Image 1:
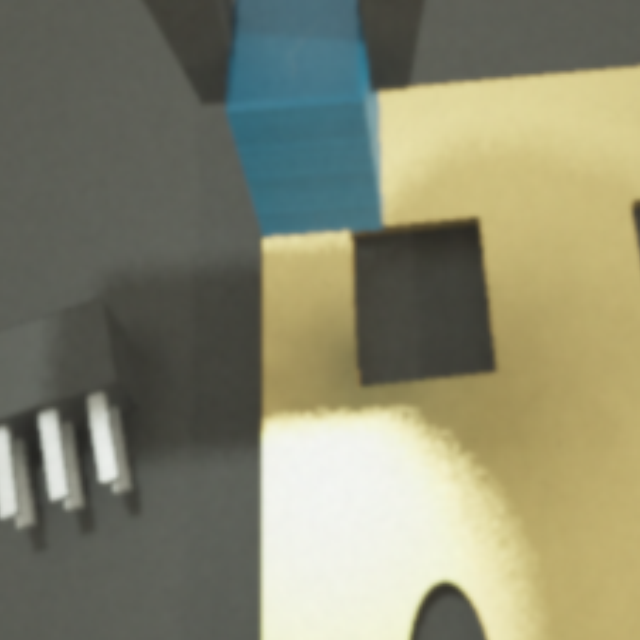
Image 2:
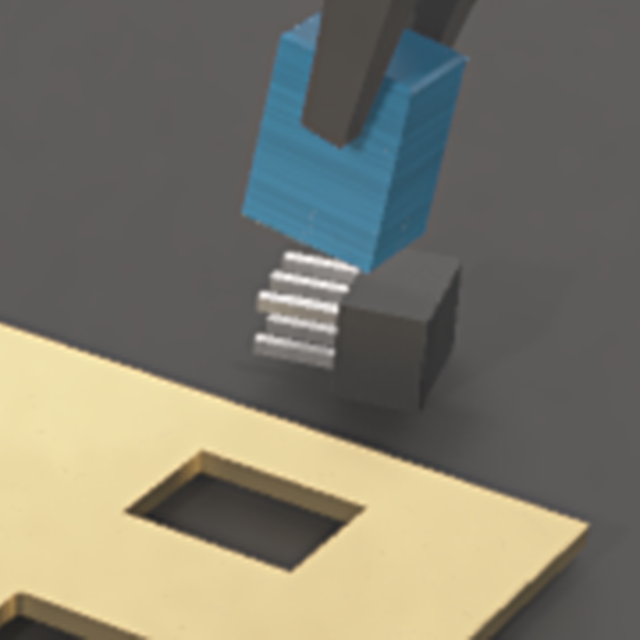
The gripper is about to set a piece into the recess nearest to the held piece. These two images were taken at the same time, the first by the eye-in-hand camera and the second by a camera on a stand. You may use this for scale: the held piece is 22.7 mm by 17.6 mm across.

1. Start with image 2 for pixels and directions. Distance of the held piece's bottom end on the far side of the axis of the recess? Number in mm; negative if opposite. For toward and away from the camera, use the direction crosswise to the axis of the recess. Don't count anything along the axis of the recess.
9.0

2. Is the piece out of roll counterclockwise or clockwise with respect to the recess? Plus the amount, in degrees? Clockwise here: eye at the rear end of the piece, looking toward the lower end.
clockwise, 1°

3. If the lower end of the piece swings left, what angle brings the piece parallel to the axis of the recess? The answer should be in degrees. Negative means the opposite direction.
-7

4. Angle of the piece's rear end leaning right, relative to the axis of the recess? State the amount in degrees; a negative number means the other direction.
7

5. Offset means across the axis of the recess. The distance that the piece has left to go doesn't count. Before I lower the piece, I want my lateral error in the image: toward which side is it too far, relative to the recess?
The right.

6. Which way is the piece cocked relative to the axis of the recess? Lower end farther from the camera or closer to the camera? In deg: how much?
farther, 3°

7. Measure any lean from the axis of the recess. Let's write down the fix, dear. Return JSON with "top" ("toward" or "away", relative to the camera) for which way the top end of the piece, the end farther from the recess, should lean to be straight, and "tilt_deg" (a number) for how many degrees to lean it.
{"top": "away", "tilt_deg": 3}

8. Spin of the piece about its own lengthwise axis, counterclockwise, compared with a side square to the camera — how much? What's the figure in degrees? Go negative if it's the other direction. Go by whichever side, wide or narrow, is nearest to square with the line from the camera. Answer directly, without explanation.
-24
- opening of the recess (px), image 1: (421, 298)
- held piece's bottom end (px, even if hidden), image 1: (325, 171)
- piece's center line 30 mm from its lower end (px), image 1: (299, 46)
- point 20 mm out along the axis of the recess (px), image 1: (415, 256)
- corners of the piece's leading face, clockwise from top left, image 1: (275, 120), (376, 112), (379, 227), (269, 236)
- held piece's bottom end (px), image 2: (332, 227)
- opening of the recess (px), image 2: (245, 509)
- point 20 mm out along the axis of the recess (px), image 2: (254, 395)
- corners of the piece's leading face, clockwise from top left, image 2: (247, 217), (300, 182), (417, 237), (366, 273)
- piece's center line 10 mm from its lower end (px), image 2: (345, 171)
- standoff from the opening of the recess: 45.2 mm
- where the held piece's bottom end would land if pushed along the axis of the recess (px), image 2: (310, 487)
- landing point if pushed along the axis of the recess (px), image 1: (352, 280)

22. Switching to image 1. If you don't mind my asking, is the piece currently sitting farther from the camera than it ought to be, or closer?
farther

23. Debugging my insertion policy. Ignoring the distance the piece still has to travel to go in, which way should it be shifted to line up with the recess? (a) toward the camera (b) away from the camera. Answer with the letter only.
a
